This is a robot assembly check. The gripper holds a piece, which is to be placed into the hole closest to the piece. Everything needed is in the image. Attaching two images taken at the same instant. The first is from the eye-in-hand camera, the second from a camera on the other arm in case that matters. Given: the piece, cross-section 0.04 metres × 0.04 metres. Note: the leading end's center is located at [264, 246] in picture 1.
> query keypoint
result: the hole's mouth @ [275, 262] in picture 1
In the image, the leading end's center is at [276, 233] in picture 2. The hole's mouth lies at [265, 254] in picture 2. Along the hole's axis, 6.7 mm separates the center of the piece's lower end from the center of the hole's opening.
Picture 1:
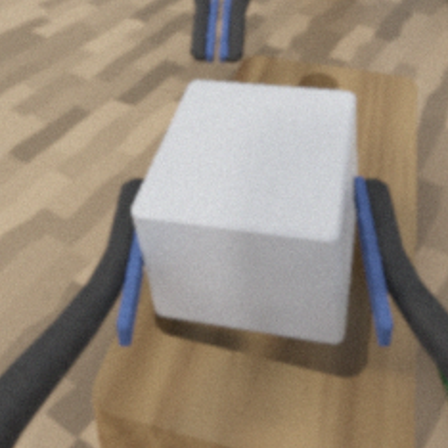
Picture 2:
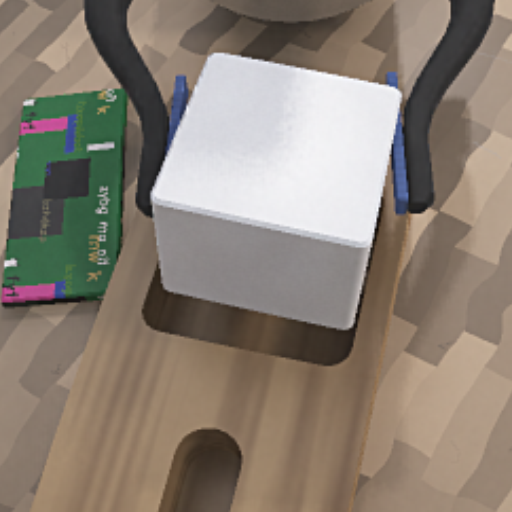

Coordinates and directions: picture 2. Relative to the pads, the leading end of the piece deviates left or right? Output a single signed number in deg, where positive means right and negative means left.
-5
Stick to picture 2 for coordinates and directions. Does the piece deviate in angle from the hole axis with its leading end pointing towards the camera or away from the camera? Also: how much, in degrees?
towards, 3°
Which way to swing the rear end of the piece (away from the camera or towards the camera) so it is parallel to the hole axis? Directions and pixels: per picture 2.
towards
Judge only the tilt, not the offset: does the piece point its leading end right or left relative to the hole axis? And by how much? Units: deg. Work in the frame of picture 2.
left, 6°
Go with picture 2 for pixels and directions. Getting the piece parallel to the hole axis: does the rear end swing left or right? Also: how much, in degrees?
left, 6°
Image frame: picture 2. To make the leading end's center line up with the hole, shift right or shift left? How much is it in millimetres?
left, 3 mm
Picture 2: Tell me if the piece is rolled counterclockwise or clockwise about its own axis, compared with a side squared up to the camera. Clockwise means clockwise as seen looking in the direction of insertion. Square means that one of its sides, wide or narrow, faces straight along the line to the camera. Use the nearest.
clockwise
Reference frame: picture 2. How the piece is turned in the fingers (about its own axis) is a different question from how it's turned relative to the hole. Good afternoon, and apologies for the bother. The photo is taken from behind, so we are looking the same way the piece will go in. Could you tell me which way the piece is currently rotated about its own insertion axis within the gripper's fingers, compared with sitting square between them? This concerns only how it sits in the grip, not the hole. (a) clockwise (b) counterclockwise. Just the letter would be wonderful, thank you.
a
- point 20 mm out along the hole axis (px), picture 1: [277, 197]
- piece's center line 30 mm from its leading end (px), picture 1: [253, 149]
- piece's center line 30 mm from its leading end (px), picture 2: [283, 142]
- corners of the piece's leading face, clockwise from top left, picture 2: [214, 149], [379, 183], [348, 329], [164, 288]
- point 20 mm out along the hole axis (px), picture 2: [259, 205]
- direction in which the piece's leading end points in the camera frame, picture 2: [-0.11, 0.59, 0.80]
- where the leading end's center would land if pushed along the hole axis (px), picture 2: [278, 249]
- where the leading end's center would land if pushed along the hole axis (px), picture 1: [263, 267]
